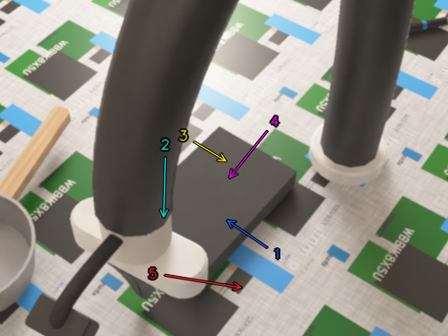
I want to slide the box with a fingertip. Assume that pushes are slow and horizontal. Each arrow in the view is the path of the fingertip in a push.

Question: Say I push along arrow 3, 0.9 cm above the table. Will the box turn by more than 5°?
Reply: Yes.
